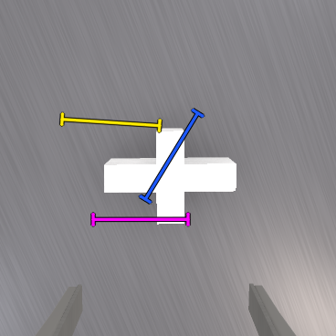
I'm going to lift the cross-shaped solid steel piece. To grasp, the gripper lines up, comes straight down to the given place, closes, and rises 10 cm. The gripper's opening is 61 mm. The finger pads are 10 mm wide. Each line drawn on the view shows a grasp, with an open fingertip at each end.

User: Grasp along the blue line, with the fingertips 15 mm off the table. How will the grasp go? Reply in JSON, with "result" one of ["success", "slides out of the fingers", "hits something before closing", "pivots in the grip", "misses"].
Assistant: {"result": "success"}
